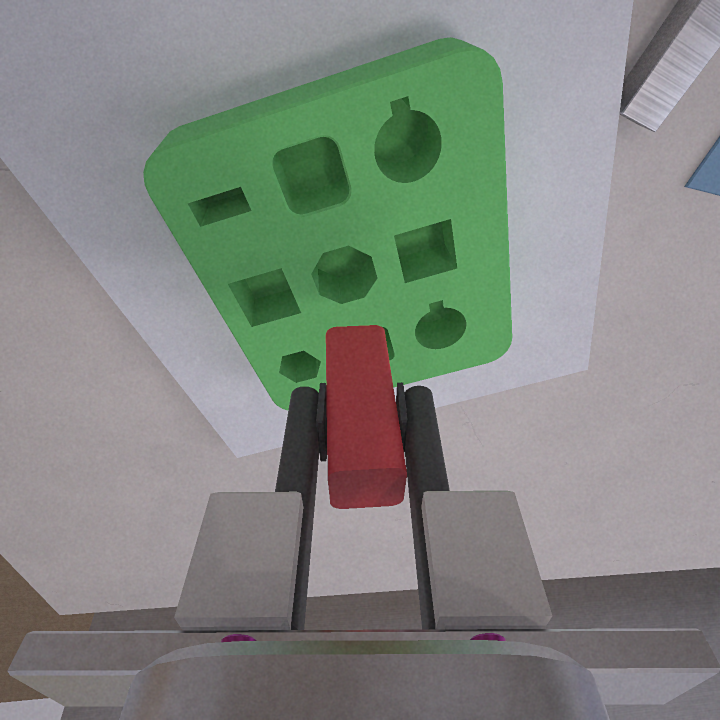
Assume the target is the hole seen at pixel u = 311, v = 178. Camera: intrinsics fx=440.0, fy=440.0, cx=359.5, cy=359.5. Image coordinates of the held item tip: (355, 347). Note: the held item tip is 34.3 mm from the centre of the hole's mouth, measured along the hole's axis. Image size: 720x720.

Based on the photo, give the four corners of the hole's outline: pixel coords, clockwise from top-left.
(267, 154), (333, 133), (352, 200), (292, 218)
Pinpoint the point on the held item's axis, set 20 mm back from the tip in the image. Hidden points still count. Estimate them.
(359, 396)
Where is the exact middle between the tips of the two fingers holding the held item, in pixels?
(361, 402)
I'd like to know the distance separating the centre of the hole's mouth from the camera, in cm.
14.8 cm
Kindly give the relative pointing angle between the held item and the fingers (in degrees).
6
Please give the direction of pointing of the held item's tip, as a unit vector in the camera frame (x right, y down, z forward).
[-0.06, -0.71, 0.70]
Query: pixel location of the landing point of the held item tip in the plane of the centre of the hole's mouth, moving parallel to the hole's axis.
(346, 288)
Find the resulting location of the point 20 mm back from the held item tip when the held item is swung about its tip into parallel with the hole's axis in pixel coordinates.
(362, 393)
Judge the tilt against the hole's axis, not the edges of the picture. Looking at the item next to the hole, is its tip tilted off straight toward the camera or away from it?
Its tip is tilted off toward the camera.
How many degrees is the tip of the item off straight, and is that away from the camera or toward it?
3°, toward the camera
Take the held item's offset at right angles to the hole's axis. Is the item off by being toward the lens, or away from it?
Away from the lens, 40.9 mm.
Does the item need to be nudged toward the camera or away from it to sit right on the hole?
Toward it
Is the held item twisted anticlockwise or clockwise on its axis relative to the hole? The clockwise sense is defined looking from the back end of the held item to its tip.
Clockwise
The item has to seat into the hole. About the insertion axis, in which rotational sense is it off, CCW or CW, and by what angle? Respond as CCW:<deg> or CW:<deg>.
CW:14
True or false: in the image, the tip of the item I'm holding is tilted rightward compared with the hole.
True
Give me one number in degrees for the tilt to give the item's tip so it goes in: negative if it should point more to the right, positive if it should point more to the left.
+2°
